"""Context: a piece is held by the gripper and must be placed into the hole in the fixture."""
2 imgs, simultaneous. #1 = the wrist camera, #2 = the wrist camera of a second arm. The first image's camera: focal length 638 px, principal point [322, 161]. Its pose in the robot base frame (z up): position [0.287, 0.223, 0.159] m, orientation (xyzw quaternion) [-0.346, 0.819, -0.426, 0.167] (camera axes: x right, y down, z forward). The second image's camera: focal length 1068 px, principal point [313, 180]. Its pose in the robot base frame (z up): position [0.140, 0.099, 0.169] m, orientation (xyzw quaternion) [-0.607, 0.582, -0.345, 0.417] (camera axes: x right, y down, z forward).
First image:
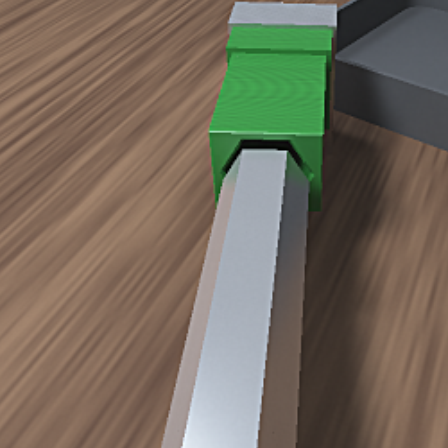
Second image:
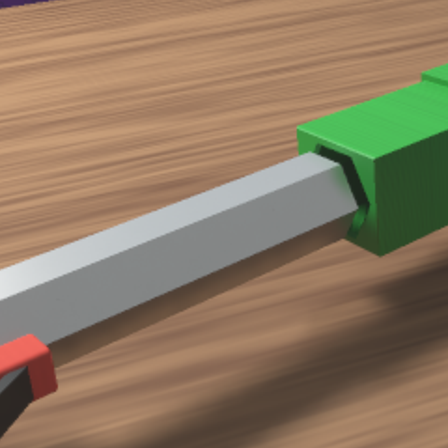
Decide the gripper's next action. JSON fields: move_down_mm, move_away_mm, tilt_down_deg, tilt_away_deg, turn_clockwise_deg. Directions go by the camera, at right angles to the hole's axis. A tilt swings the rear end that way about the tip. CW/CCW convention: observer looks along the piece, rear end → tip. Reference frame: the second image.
{"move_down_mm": 0.0, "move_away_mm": 0.0, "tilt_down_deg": 0, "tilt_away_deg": 0, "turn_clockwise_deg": 0}
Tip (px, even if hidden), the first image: [266, 178]
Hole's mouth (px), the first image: [267, 173]
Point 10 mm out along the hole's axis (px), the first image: [264, 194]
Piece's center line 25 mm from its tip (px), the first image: [258, 234]
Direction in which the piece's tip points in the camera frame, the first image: [0.01, -0.58, 0.81]
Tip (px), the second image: [330, 193]
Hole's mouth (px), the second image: [336, 191]
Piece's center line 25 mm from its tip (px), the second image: [258, 223]
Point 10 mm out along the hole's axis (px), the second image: [308, 202]
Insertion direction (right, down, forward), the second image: [0.77, -0.31, 0.55]
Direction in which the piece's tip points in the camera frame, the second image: [0.77, -0.31, 0.56]
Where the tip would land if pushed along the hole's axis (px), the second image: [336, 191]
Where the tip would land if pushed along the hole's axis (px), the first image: [267, 173]
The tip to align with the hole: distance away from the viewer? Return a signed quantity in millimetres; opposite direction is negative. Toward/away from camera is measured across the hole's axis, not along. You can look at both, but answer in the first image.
0
